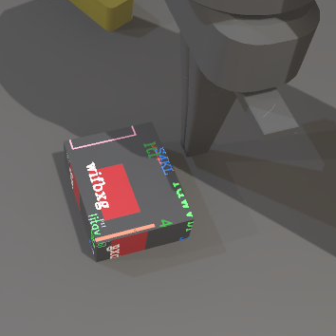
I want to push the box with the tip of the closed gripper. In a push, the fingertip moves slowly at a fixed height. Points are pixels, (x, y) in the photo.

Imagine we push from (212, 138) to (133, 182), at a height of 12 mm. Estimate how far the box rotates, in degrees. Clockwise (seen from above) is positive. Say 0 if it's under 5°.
0
